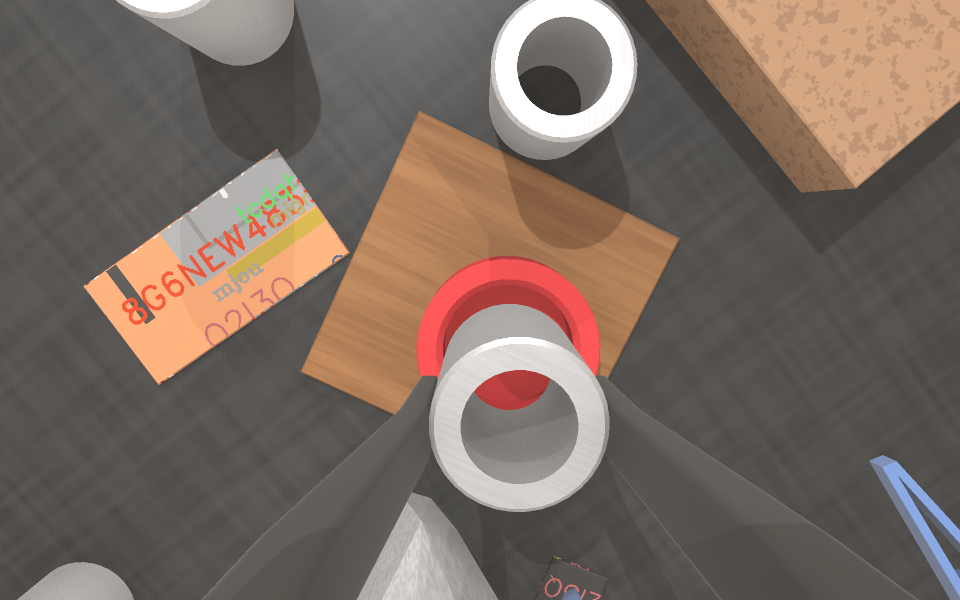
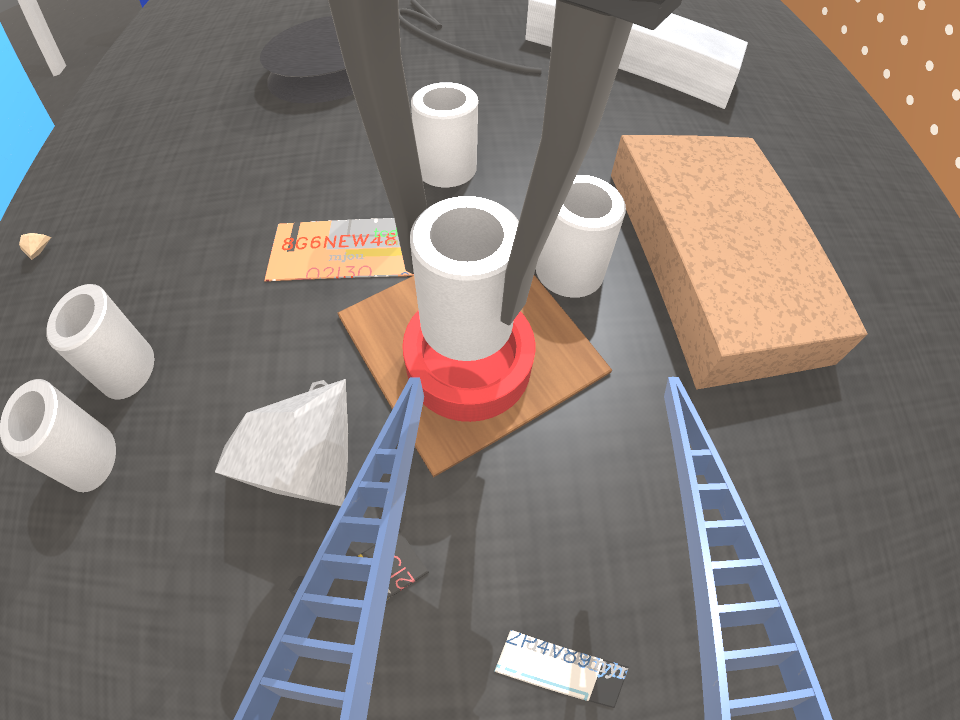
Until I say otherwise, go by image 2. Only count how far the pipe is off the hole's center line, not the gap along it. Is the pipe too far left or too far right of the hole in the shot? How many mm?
Left, 1.0 mm
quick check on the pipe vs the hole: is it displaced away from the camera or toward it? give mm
toward the camera, 0.7 mm
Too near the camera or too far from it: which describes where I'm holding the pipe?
Too near the camera.
